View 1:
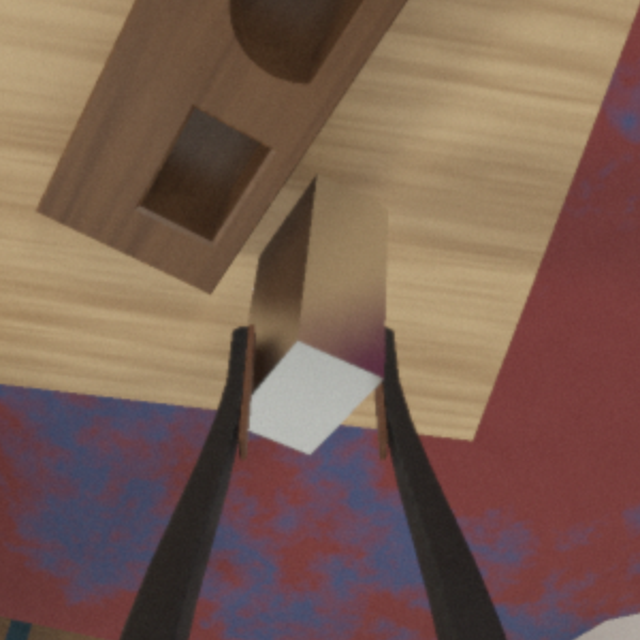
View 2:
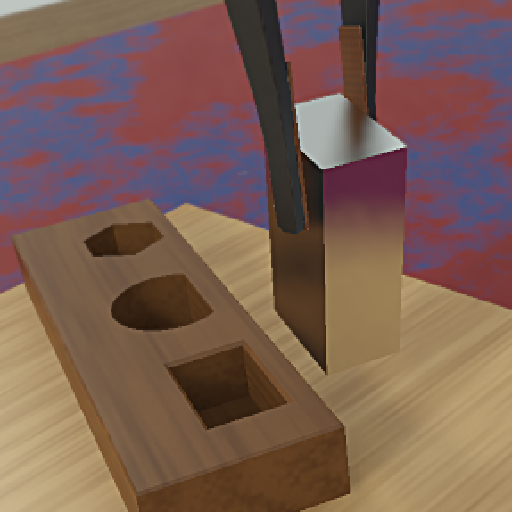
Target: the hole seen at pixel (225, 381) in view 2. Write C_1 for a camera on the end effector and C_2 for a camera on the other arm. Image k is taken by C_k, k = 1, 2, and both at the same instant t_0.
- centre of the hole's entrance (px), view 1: (203, 180)
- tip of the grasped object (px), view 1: (321, 233)
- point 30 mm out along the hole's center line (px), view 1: (188, 252)
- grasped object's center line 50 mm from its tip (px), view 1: (305, 390)
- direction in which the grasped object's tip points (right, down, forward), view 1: [0.07, -0.72, 0.69]
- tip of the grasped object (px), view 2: (334, 330)
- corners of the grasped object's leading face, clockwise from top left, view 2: (274, 310), (341, 288), (399, 351), (327, 375)
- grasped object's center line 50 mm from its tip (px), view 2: (331, 142)
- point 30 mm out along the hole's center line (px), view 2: (207, 268)
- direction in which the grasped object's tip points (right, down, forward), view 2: [0.07, 0.75, 0.65]
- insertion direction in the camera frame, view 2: [0.13, 0.82, 0.56]
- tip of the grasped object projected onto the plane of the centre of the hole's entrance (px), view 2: (335, 338)
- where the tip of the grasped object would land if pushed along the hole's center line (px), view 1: (321, 227)

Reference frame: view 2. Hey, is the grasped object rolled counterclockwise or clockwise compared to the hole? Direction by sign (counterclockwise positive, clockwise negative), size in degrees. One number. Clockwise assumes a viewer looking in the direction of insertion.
1.6

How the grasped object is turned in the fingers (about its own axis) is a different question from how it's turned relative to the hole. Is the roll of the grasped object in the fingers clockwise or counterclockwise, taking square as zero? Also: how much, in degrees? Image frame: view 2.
clockwise, 29.3°

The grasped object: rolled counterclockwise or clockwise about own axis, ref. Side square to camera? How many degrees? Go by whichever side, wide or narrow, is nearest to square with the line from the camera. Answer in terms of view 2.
counterclockwise, 26.6°

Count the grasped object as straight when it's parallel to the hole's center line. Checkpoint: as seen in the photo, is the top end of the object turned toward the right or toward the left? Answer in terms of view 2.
right

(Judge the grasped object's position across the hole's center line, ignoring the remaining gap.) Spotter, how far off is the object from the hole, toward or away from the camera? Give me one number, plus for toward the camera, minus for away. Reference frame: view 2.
-13.2 mm

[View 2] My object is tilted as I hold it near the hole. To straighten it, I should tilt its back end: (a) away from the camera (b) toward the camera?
a

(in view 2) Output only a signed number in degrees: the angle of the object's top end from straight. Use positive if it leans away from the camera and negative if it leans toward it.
-6.6

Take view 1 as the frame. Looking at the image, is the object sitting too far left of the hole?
No
